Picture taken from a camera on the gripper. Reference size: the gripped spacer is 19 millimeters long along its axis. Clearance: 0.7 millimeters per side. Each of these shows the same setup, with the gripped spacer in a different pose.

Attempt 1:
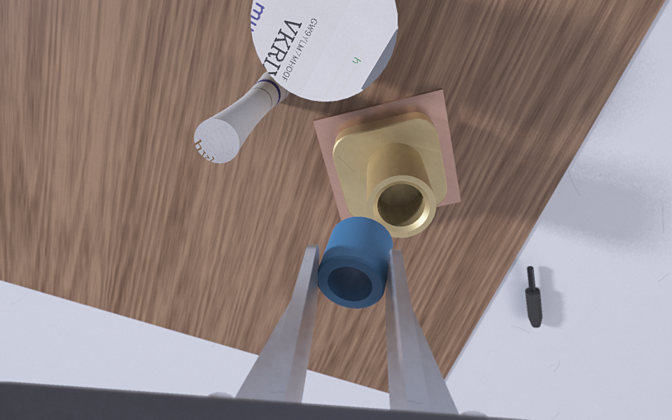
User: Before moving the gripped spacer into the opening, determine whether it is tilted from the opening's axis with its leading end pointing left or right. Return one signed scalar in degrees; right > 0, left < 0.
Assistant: 10
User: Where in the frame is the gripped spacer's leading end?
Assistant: (361, 242)

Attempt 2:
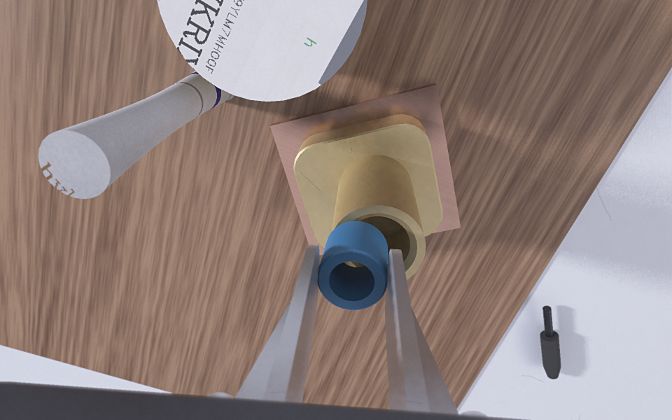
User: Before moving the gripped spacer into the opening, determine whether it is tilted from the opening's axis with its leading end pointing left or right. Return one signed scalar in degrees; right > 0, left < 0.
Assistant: 3
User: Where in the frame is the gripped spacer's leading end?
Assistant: (356, 249)

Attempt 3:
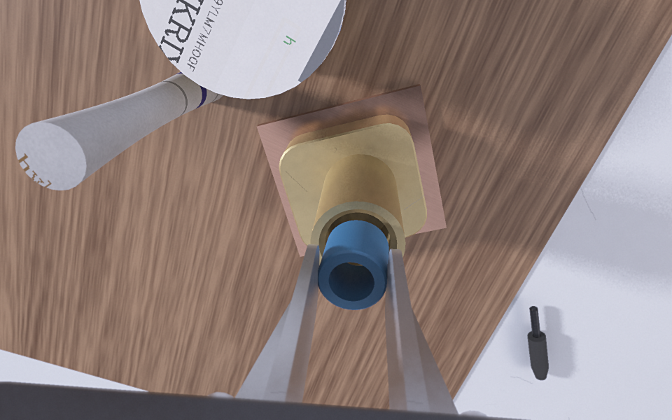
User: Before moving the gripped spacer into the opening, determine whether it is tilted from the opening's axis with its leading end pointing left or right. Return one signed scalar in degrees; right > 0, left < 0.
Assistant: 4
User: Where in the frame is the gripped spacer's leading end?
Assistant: (357, 248)

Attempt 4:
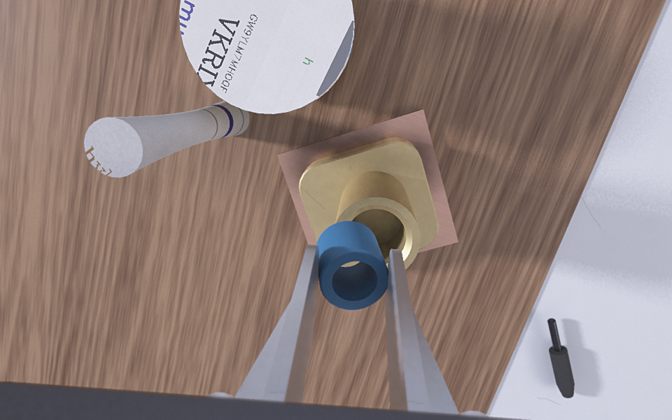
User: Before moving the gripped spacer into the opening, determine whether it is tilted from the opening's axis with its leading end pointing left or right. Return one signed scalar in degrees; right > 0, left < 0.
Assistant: -9
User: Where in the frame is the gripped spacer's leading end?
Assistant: (346, 249)

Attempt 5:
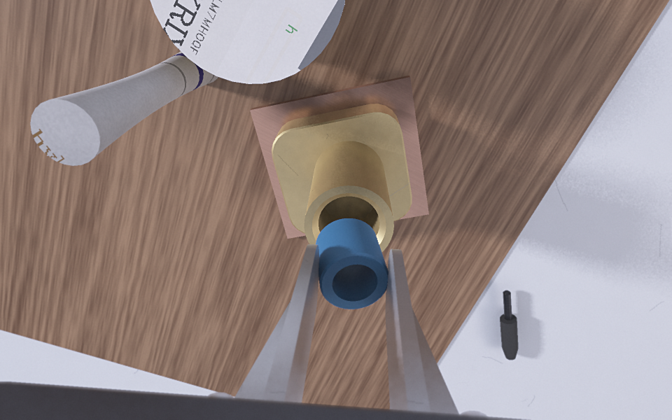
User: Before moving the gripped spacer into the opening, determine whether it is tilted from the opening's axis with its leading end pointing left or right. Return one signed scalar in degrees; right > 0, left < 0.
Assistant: -7
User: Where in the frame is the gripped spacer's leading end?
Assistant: (346, 245)

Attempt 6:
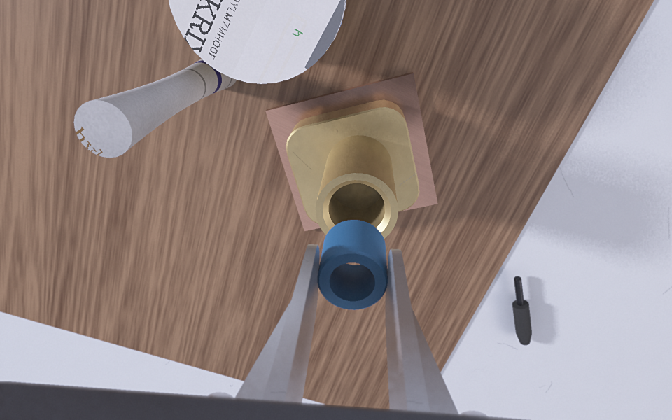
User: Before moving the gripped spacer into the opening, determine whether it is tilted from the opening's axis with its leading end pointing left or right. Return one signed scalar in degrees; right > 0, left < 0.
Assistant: 0
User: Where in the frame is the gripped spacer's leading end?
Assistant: (354, 247)

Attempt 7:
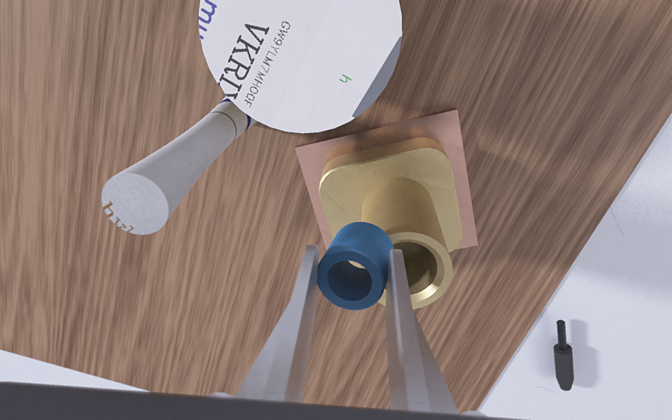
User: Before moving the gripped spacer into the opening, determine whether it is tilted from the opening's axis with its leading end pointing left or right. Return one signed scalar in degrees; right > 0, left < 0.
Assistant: 10
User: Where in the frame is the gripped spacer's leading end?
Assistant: (362, 250)

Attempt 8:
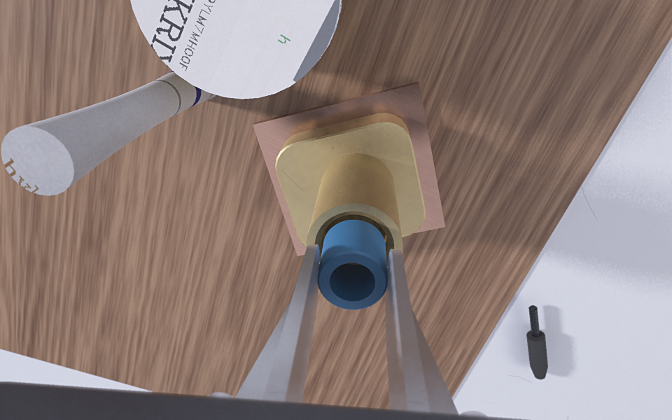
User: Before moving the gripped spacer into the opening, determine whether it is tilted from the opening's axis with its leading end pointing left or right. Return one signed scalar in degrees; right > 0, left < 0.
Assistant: 0
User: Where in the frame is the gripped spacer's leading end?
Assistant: (354, 247)
